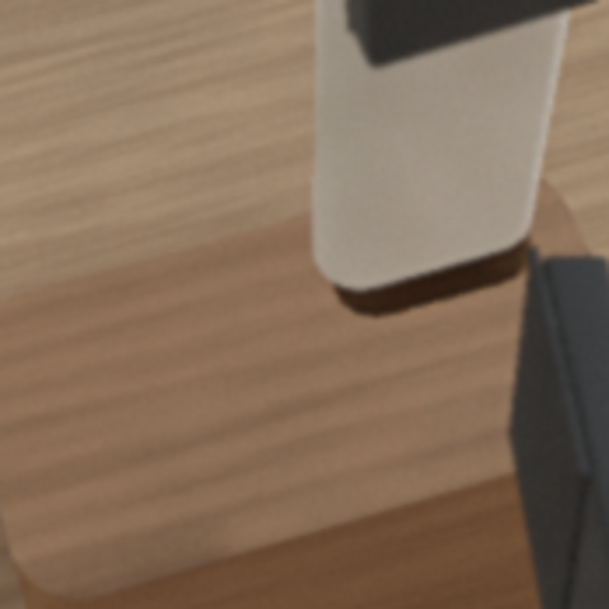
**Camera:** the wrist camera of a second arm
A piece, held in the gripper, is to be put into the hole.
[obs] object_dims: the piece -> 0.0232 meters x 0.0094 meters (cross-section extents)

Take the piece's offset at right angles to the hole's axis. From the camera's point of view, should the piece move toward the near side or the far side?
Toward the far side.

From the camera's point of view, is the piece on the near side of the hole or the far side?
The near side.

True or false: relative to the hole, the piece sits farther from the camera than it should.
False

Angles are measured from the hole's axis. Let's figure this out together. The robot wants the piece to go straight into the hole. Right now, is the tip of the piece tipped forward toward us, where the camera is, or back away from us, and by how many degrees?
Back away from us, 3 degrees.

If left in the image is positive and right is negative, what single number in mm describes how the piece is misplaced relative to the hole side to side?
+1.2 mm
